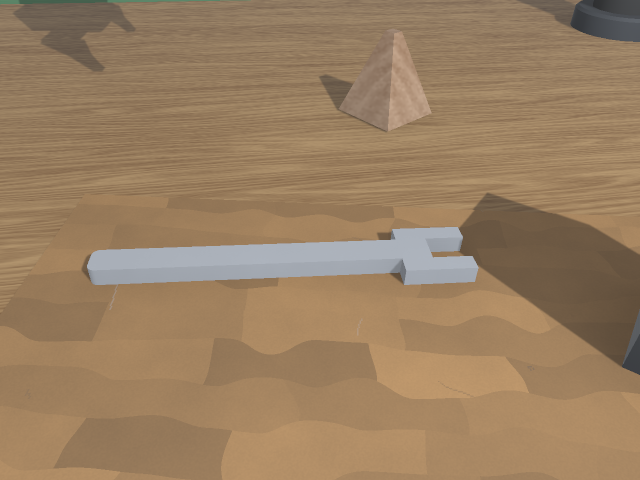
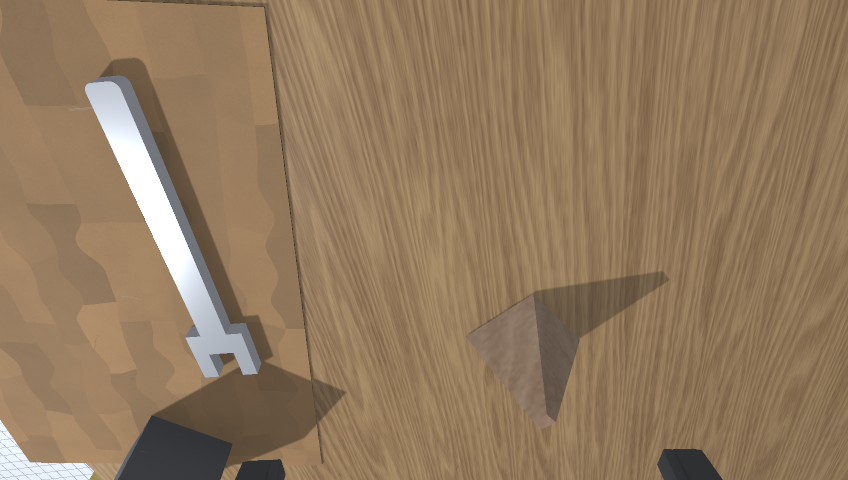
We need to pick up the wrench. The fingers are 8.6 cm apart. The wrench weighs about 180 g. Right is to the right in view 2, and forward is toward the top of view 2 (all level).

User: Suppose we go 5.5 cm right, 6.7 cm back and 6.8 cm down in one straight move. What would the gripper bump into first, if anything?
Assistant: Nothing
